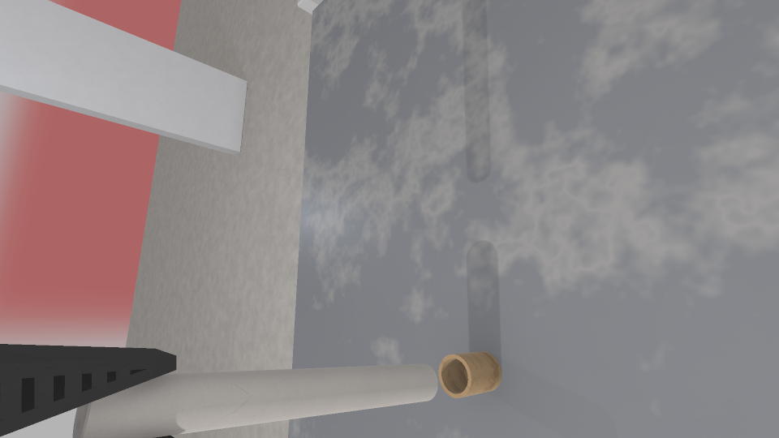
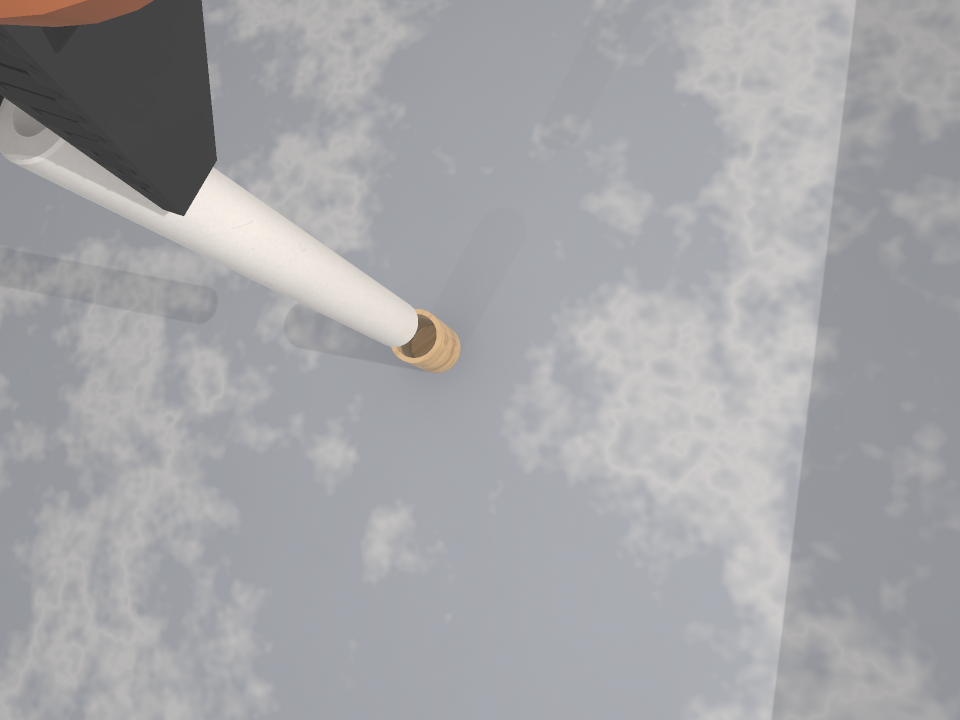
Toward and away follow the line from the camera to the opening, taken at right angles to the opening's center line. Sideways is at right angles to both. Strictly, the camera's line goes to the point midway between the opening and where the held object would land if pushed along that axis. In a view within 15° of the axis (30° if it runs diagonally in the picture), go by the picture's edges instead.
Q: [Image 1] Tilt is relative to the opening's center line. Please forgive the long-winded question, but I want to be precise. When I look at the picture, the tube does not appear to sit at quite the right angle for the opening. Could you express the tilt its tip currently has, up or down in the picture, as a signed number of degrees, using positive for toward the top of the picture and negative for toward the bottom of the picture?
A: -3°
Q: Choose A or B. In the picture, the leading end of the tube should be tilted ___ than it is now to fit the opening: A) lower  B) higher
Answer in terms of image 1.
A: B
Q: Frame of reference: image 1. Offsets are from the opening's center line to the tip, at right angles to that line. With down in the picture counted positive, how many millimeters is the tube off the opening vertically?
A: 0.7 mm
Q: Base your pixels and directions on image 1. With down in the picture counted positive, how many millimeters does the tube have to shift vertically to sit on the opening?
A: -0.7 mm
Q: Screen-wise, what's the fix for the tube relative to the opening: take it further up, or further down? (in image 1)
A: Take it further up on the screen.
